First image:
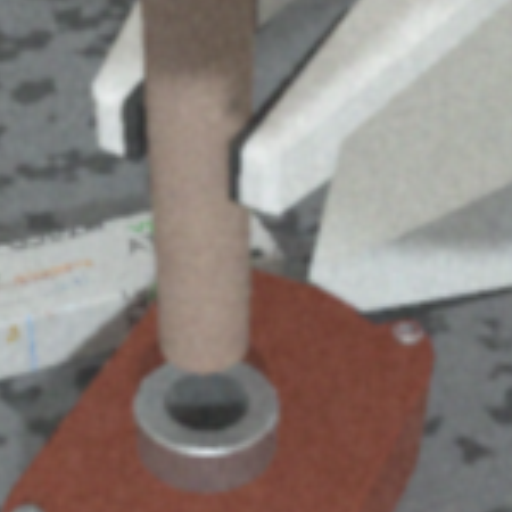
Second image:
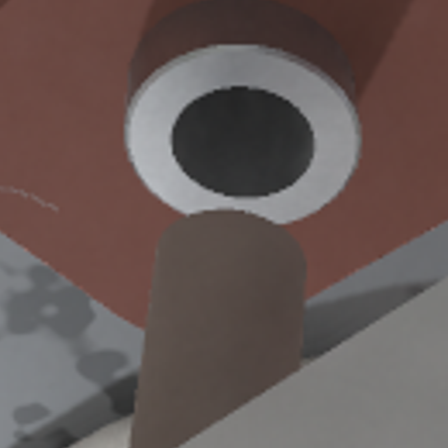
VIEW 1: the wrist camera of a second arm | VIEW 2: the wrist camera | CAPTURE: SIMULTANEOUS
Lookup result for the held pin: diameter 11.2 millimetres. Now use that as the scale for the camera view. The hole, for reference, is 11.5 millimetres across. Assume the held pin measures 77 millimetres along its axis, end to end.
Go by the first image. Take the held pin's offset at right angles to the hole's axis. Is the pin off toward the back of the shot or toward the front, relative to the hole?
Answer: Toward the front

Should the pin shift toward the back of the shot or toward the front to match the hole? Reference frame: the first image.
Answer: Toward the back

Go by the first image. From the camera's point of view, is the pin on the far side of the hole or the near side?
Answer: The near side

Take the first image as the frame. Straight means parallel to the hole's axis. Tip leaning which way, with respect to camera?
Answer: Away from the camera.
